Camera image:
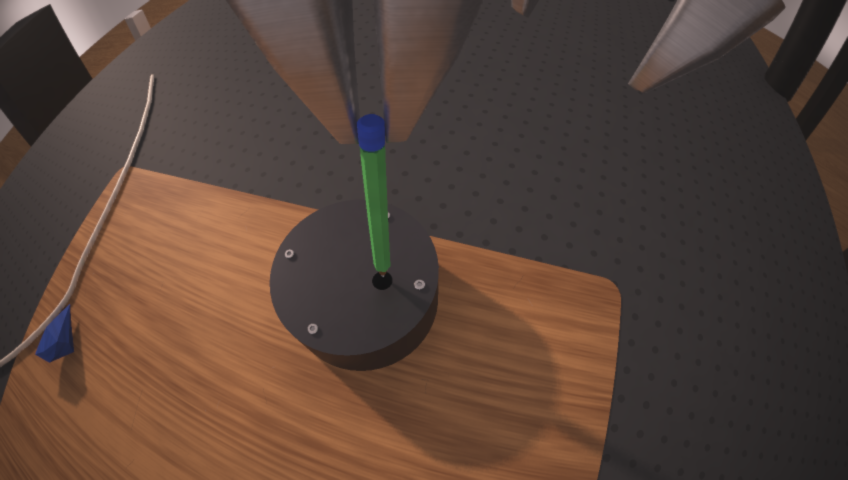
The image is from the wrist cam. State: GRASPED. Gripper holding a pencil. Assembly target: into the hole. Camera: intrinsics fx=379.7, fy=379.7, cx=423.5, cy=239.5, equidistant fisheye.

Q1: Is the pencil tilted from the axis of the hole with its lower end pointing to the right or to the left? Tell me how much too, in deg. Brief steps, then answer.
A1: Lower end at (383, 276)
50 mm back along its center line: (377, 210)
If it were straight, that would be at (365, 211)
The difference has a component of 11.3 px to the right
At about 2.96 px/mm, that's 11.3 / 2.96 = 3.8 mm
Its upper end leans asin(3.8 / 50) = 4° that way, so its lower end points to the left
So: Left, 4°
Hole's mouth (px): (382, 280)
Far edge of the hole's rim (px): (379, 271)
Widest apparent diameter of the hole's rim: 21 px
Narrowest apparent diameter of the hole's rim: 19 px
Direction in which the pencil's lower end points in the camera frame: [-0.05, 0.53, 0.85]
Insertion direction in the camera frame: [0.02, 0.52, 0.86]
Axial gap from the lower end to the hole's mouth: 1.4 mm
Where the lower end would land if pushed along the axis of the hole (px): (383, 277)
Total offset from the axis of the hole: 1.5 mm
